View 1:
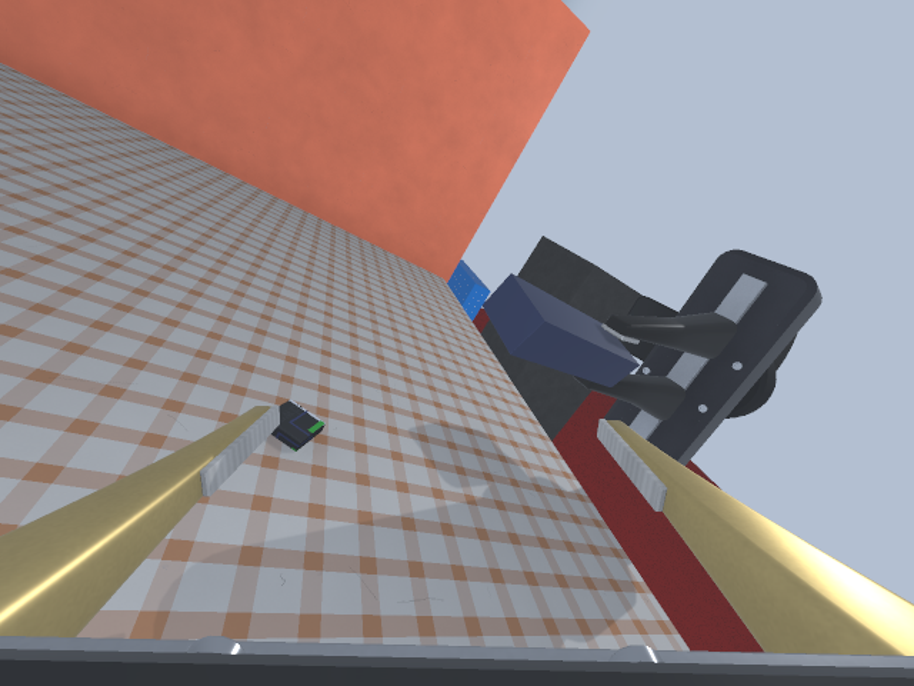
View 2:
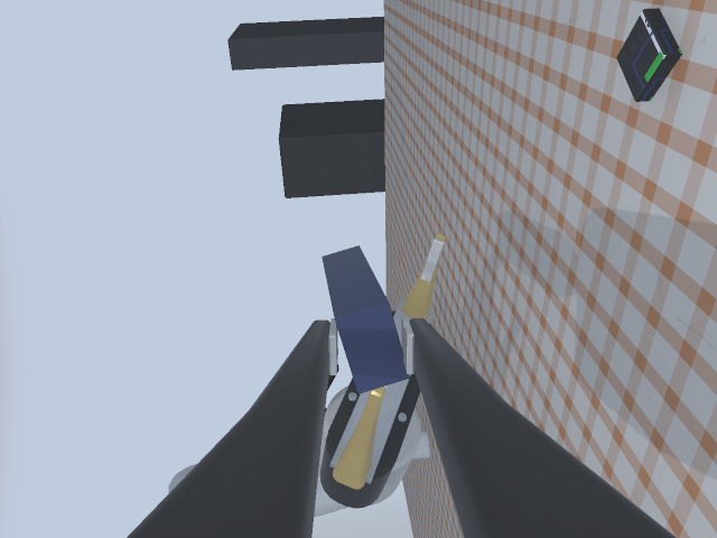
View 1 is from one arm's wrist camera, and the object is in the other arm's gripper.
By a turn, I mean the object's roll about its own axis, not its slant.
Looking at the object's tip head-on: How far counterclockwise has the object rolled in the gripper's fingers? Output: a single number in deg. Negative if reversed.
-15
